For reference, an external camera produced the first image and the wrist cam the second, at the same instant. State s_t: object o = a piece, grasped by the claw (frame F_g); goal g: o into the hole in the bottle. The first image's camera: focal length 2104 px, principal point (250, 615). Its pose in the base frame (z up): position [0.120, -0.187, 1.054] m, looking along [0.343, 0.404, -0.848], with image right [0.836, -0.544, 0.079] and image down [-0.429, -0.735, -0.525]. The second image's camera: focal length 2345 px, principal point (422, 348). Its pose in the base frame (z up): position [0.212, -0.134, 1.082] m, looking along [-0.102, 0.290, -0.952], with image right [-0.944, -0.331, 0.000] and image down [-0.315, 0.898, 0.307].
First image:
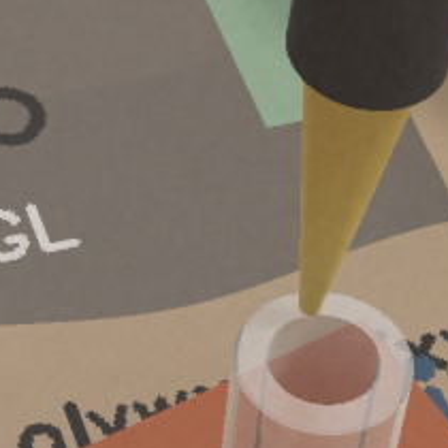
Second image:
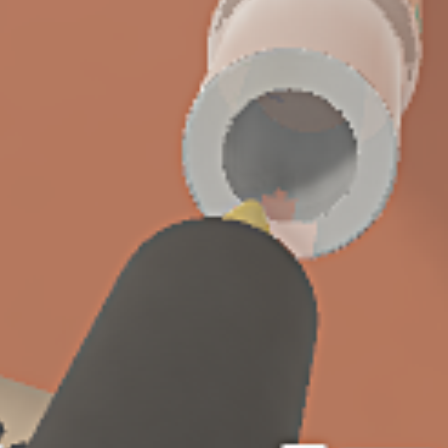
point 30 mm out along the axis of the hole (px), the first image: (361, 141)
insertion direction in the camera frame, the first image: [-0.08, 0.52, 0.85]
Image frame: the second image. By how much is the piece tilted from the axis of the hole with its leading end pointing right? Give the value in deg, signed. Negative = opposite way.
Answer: 0
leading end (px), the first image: (309, 307)
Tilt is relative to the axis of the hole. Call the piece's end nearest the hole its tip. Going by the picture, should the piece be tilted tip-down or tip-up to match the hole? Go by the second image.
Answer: tip-up
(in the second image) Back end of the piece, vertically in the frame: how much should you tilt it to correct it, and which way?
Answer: 3°, down
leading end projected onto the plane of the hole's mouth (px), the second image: (252, 207)
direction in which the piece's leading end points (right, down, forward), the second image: [0.00, -0.26, 0.97]
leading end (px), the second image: (251, 212)
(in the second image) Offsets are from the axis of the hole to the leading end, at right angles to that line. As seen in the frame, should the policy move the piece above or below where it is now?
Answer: Above
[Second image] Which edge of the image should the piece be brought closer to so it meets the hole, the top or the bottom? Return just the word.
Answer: top
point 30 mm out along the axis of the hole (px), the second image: (267, 254)
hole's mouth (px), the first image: (323, 359)
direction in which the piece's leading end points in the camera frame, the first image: [-0.12, 0.50, 0.86]
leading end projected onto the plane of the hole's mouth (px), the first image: (307, 317)
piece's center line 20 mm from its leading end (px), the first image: (340, 170)
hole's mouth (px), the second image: (290, 156)
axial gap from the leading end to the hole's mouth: 1.6 mm
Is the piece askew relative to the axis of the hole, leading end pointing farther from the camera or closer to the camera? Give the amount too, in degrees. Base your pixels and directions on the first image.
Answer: 1 degree farther
